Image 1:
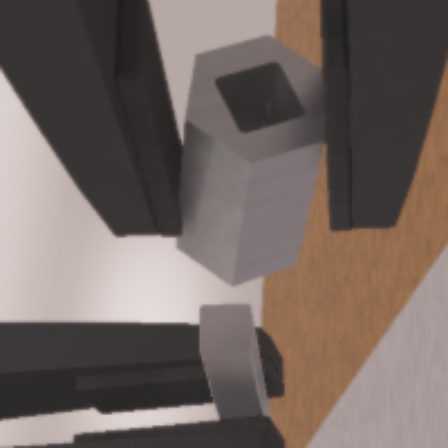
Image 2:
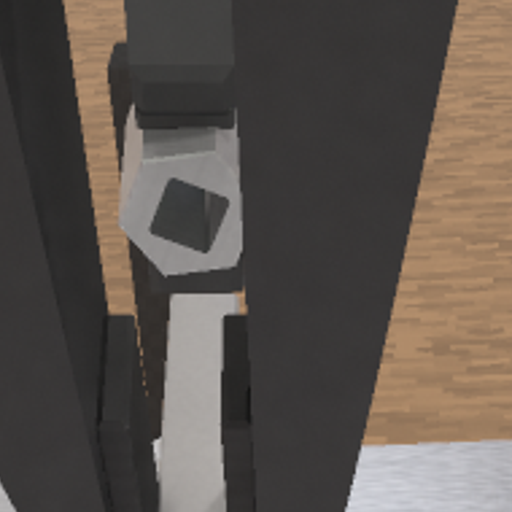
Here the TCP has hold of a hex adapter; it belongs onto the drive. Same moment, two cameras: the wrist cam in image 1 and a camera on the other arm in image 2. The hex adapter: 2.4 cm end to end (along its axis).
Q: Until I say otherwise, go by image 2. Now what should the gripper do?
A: Tilt the hex adapter's rear end 9 degrees toward the camera, pivoting on its leading end. Roll it 23 degrees clockwise, as seen from its rear end. Move the hex adapter 2 mm right and 4 mm toward the camera. Then slide it straight on.
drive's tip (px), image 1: (225, 327)
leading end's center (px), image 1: (240, 228)
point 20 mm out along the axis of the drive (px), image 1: (207, 249)
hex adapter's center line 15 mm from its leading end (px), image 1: (251, 150)
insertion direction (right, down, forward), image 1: [0.00, 0.43, 0.90]
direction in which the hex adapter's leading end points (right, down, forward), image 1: [-0.16, 0.46, 0.87]
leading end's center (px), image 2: (189, 216)
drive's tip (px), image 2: (206, 320)
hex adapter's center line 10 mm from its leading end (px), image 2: (190, 170)
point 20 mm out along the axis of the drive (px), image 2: (212, 187)
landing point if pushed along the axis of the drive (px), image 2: (181, 349)
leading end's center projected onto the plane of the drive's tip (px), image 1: (253, 307)
